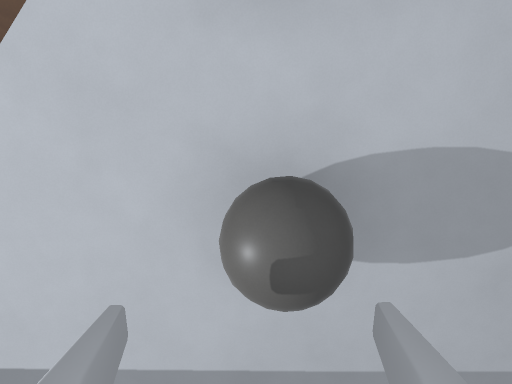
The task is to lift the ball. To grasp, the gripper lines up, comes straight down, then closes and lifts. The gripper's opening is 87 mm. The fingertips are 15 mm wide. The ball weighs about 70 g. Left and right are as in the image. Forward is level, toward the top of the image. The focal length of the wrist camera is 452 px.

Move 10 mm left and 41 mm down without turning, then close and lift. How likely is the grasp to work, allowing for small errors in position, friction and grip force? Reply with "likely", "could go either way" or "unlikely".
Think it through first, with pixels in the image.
Open fingertips: (127, 262) and (327, 260)
Their height above the table: 41 mm
Way in: a finger hits the ball at (333, 272).
Answer: unlikely

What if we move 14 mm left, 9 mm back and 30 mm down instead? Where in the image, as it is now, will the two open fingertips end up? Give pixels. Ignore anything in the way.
(112, 295) and (319, 293)

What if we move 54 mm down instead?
(155, 248) and (343, 246)
